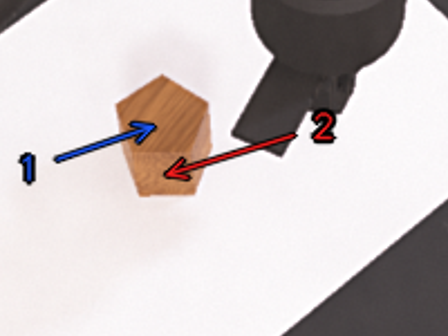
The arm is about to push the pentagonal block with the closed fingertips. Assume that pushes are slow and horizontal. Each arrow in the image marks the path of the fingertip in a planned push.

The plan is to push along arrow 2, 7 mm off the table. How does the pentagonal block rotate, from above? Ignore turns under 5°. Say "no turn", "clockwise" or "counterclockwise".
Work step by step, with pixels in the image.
The push goes from (293, 135) to (168, 174).
In the image, it goes mostly left.
The center of mass is at (164, 139). Projected to the push's height, it's at (166, 155).
The push's line passes below the center of mass.
Pushing left, below the center of mass, turns it clockwise.
Answer: clockwise
